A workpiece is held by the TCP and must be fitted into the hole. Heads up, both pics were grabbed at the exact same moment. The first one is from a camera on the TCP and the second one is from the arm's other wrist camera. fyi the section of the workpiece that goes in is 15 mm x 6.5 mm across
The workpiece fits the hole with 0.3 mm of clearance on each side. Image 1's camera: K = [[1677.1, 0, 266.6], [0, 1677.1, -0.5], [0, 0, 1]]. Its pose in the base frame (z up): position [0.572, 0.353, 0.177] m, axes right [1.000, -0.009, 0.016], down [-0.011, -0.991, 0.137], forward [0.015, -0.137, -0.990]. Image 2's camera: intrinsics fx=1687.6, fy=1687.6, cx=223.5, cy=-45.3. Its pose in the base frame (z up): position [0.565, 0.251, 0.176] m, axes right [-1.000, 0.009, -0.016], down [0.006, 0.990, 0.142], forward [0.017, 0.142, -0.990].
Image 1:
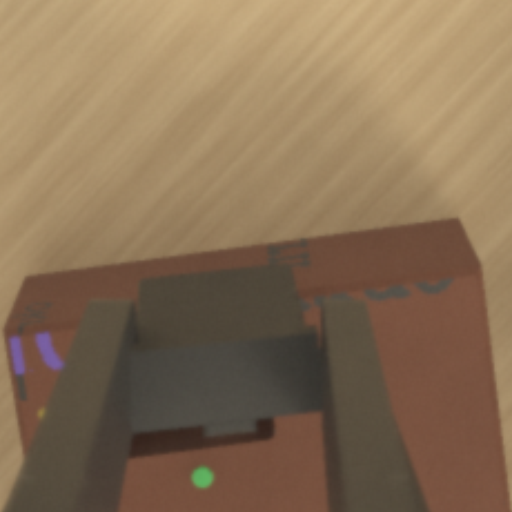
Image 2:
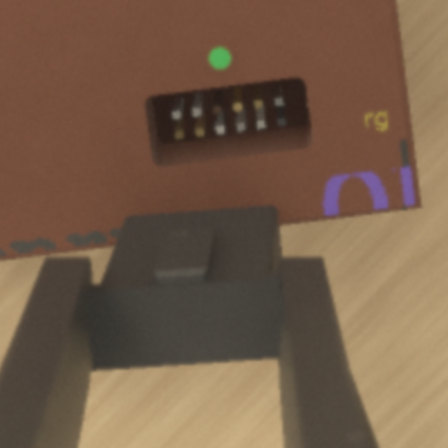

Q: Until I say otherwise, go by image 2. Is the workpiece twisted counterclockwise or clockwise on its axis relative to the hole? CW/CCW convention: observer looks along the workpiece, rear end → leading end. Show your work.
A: Across its leading end, its midline runs from [126, 247] to [280, 236]
Matched to the hole, that would run from [127, 250] to [280, 233]
So it's rolled about 2° clockwise
Answer: Clockwise
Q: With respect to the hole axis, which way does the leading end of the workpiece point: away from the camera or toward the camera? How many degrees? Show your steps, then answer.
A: If it were straight, the workpiece would be seen about 18° from end-on
It's seen about 19° from end-on
Its rear end leans 19 - 18 = 1° away from the camera, so its leading end points toward the camera
Answer: Toward, 1°
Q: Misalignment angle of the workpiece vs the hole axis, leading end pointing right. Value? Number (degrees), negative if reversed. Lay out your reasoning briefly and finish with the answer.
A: Leading end at [203, 241]
20 mm back along its center line: [187, 316]
If it were straight, that would be at [197, 314]
The difference has a component of 9.7 px left
At about 11.76 px/mm, that's 9.7 / 11.76 = 0.8 mm
Its rear end leans asin(0.8 / 20) = 2° that way, so its leading end points right
Answer: 2
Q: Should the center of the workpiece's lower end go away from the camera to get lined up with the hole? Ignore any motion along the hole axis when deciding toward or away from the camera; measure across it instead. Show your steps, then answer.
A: Image 2: leading end at [203, 241], hole at [228, 122]
Image 1: leading end at [217, 301], hole at [193, 415]
Let g be the gap along the axis, d the offset away from image 2's camera, and s the offset to the right in image 2
s ≈ -1.6 mm
In image 2 it looks 11.6 mm out along the axis: 0.24 g + 0.97 d + 0.02 s = 11.6
In image 1 it looks -10.9 mm out along the axis: 0.37 g - 0.93 d = -10.9
Solving: g = 0.4 mm, d = 11.9 mm
Answer: No
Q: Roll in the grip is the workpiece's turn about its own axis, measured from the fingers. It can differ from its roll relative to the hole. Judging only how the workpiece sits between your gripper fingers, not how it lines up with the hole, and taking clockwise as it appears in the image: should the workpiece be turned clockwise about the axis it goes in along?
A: Yes
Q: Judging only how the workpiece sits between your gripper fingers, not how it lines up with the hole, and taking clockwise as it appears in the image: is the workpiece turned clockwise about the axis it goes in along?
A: No
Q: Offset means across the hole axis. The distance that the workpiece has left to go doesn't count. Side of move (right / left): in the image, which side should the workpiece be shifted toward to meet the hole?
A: Right
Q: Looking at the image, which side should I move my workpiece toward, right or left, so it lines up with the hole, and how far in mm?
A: Right, 1.6 mm
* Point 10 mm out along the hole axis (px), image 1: [190, 456]
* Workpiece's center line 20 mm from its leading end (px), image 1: [224, 373]
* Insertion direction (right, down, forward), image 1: [-0.02, -0.14, 0.99]
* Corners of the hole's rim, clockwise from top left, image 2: [143, 96], [304, 75], [314, 147], [153, 168]
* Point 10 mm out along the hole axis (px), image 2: [227, 148]
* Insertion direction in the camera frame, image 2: [0.02, -0.14, 0.99]
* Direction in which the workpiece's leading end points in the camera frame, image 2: [0.06, -0.15, 0.99]
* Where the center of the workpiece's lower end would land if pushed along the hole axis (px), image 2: [203, 240]
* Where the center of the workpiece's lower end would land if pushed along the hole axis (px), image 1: [217, 300]
